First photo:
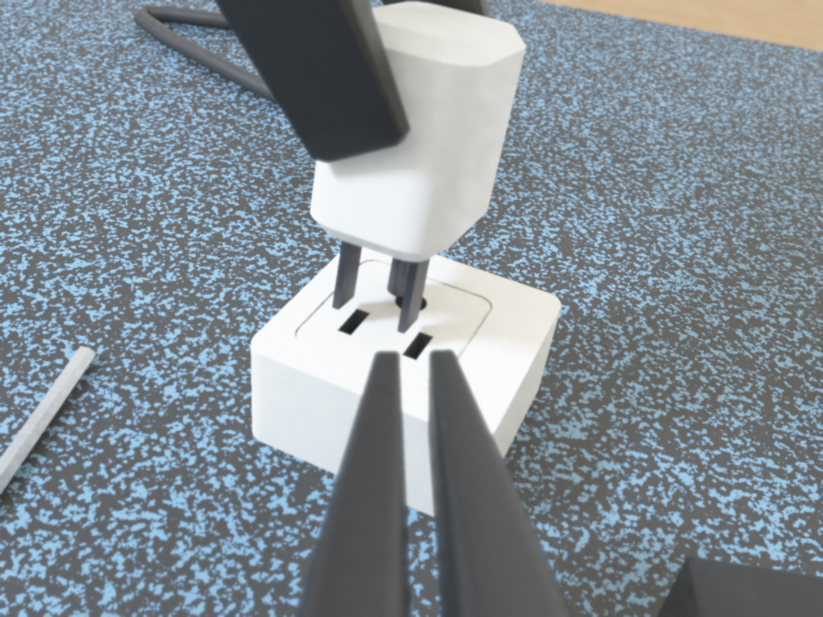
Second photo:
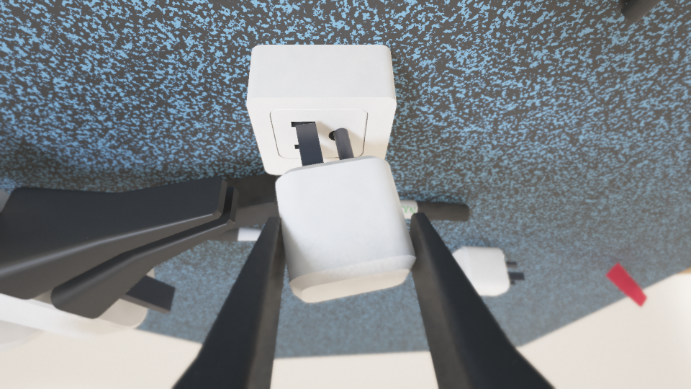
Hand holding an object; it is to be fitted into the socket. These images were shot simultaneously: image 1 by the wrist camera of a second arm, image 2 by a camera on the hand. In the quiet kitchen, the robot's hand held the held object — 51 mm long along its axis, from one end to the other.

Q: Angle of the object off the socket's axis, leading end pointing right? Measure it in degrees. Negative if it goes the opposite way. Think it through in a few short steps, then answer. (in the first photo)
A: Leading end at (386, 304)
50 mm back along its center line: (437, 24)
If it were straight, that would be at (416, 33)
The difference has a component of 20.6 px right
At about 6.63 px/mm, that's 20.6 / 6.63 = 3.1 mm
Its rear end leans asin(3.1 / 50) = 4° that way, so its leading end points left
Answer: -4
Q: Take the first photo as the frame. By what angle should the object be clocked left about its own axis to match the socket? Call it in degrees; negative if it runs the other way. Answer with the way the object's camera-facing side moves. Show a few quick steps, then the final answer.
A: Across its leading end, its midline runs from (351, 292) to (421, 316)
Matched to the socket, that would run from (351, 291) to (421, 317)
So it's rolled about 1° right
Answer: 1
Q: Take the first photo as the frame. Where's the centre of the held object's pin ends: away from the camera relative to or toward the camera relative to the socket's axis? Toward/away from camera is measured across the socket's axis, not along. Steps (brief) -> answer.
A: The first photo: leading end at (386, 304), socket at (397, 318)
The second photo: leading end at (322, 134), socket at (320, 135)
Let g be the gap along the axis, d the offset away from the first photo's camera, and s the offset to the right in the first photo
s ≈ -2.4 mm
In the first photo it looks 2.3 mm out along the axis: 0.79 g + 0.61 d + 0.01 s = 2.3
In the second photo it looks 0.8 mm across the axis (right is positive): 0.92 d + 0.39 s = 0.8
Solving: g = 1.5 mm, d = 1.9 mm
Answer: Away
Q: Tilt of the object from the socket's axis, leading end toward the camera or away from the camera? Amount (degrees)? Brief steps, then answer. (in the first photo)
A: If it were straight, the object would be seen about 53° from end-on
It's seen about 62° from end-on
Its rear end leans 62 - 53 = 9° away from the camera, so its leading end points toward the camera
Answer: Toward, 9°
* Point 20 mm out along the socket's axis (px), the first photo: (409, 225)
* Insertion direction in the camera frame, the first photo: [-0.11, 0.79, 0.60]
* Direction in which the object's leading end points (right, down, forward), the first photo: [-0.17, 0.87, 0.47]
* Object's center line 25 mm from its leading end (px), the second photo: (337, 202)
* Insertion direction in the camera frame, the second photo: [-0.03, -0.89, 0.45]
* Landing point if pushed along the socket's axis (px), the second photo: (322, 130)
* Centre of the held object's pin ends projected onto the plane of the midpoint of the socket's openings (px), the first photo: (385, 310)
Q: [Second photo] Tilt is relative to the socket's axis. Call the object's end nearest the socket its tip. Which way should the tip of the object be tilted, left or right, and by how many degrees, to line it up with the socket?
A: Right, 10 degrees
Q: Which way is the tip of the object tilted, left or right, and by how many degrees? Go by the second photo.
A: Left, 10 degrees
